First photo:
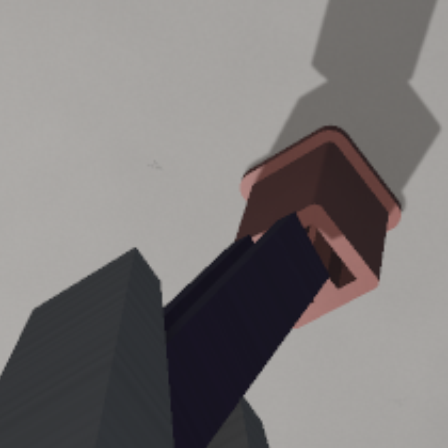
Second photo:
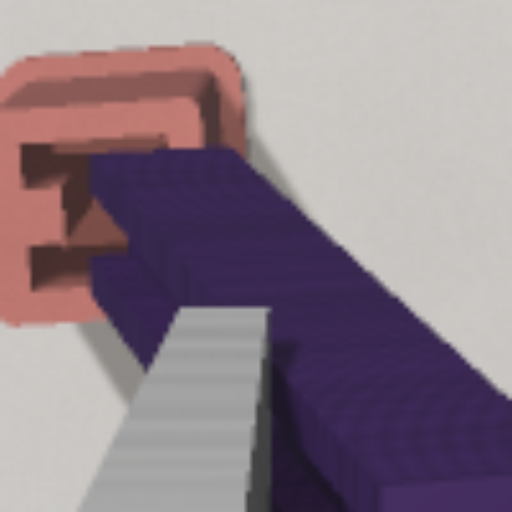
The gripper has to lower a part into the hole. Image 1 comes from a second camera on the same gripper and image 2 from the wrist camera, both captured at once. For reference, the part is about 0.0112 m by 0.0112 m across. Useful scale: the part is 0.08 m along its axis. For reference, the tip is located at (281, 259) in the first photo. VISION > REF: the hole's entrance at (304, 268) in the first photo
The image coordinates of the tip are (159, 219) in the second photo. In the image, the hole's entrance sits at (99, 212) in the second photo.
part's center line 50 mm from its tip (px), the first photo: (192, 359)
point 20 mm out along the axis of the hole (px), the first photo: (287, 341)
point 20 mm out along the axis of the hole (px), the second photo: (69, 256)
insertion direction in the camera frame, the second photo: [0.00, -0.07, 1.00]
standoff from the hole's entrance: 5 mm
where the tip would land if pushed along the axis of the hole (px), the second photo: (165, 209)
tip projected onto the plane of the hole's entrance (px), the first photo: (285, 242)
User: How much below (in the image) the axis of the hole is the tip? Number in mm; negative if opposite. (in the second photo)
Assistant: 0
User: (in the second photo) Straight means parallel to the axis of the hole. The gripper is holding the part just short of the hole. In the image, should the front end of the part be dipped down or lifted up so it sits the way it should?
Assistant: down
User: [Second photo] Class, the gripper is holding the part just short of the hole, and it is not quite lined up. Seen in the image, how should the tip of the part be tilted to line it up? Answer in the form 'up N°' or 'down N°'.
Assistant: down 5°
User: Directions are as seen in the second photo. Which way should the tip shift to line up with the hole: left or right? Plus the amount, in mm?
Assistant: left, 5 mm
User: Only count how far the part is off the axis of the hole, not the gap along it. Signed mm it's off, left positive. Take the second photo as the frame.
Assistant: -5 mm
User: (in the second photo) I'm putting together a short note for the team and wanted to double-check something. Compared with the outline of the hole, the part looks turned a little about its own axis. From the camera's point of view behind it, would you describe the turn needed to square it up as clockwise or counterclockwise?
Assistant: Counterclockwise
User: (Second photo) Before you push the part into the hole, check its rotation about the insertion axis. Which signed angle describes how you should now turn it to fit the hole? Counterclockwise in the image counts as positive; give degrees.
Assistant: +4°
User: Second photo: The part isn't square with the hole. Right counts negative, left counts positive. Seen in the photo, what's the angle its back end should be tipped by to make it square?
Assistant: 17°
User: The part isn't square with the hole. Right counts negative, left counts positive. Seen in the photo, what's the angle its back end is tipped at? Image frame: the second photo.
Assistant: -17°
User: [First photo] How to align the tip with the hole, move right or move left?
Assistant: right
